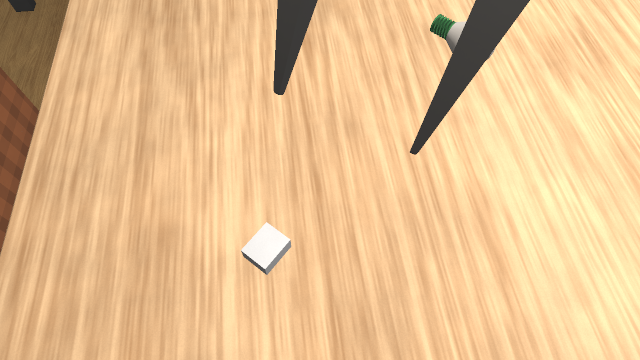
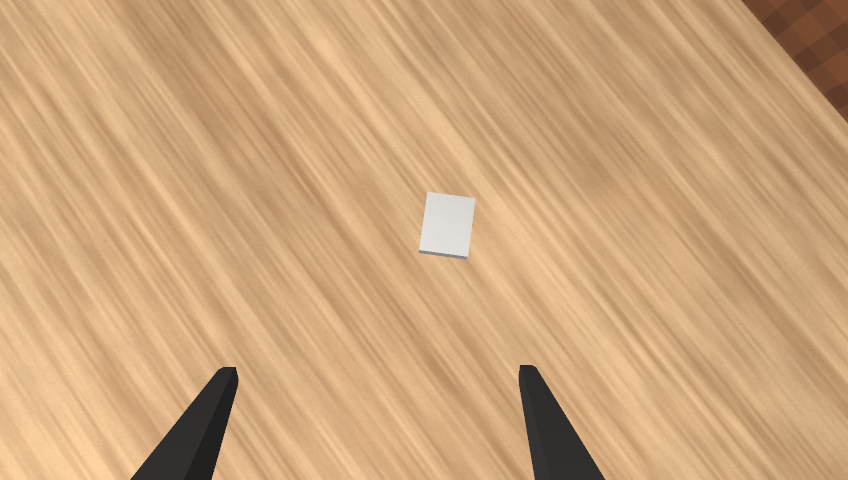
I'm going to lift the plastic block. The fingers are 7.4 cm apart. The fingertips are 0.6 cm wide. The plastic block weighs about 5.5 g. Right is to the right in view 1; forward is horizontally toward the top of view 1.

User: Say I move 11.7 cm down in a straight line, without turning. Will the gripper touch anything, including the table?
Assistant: Yes
